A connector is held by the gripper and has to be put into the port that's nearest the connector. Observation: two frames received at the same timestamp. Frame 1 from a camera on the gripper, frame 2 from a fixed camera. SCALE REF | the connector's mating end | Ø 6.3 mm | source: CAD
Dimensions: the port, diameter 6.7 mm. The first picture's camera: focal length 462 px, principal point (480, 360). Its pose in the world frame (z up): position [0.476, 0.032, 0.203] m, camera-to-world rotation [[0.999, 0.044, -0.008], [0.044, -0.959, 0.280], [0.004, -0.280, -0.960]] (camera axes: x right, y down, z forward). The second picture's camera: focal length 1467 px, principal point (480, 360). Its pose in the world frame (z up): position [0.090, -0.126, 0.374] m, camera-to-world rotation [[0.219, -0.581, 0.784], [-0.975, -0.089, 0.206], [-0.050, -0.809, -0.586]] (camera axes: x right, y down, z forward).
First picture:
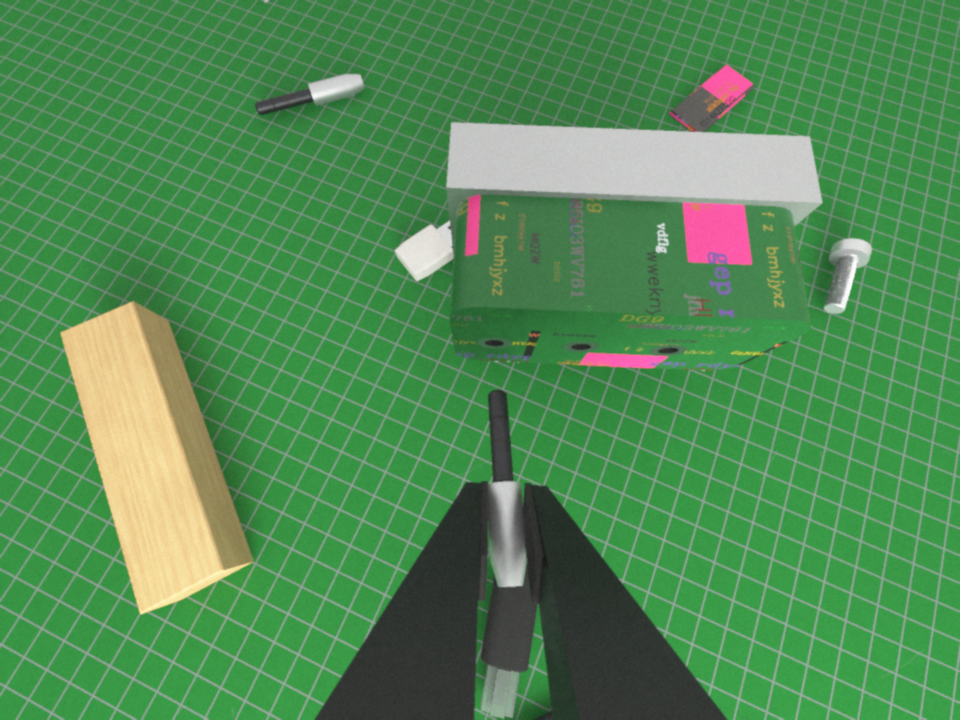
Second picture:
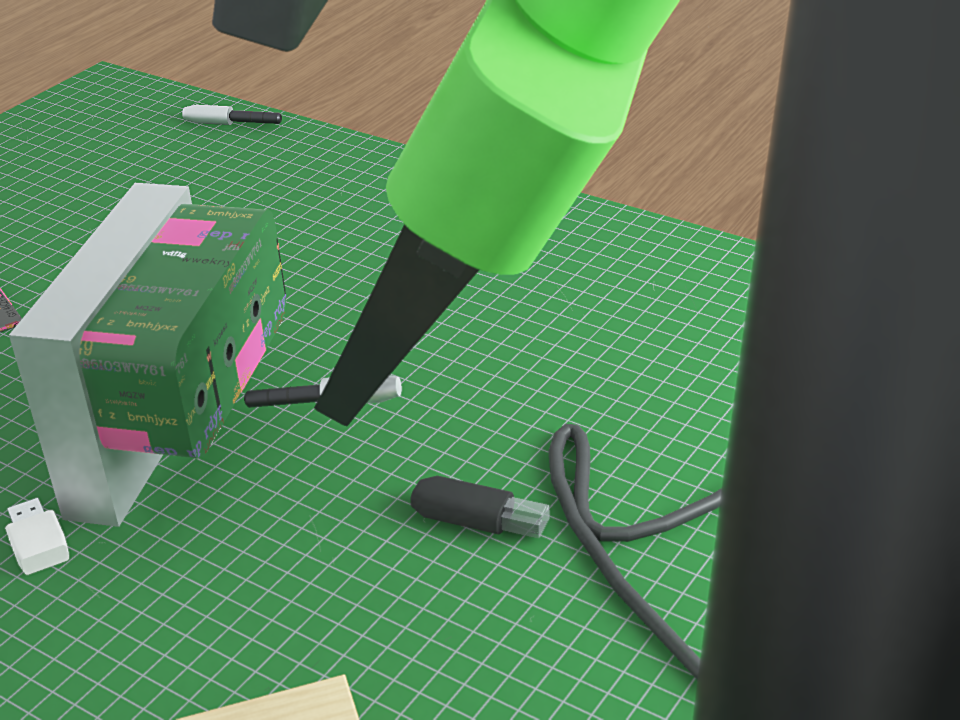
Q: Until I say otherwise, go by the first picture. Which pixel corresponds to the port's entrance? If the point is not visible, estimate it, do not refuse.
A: (494, 343)
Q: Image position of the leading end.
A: (497, 392)
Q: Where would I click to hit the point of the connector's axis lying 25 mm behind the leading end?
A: (502, 468)
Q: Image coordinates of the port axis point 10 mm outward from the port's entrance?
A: (493, 371)
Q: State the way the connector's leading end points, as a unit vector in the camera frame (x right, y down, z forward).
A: [-0.05, -0.91, 0.42]
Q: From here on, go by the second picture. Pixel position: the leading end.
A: (246, 399)
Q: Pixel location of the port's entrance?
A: (200, 398)
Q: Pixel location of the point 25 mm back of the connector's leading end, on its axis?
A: (311, 393)
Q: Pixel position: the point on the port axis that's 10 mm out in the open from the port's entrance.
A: (226, 401)
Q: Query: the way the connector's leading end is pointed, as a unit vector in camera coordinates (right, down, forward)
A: [-0.97, 0.09, 0.22]
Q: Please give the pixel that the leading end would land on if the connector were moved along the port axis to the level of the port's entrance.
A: (202, 394)
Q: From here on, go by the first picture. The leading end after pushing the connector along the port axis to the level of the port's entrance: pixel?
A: (498, 342)
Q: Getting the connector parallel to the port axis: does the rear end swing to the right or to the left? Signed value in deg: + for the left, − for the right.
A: 5.6
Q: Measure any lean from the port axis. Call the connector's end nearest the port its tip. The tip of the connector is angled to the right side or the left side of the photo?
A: It is angled to the left side.
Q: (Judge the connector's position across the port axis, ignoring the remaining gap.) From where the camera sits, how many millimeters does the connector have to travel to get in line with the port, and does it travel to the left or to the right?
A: 1.5 mm, to the left
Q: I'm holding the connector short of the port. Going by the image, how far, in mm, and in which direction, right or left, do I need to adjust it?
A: 1.5 mm, left
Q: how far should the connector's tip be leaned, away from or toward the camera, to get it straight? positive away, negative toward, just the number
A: -8.4°
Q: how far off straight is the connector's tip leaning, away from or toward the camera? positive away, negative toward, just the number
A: +8.4°
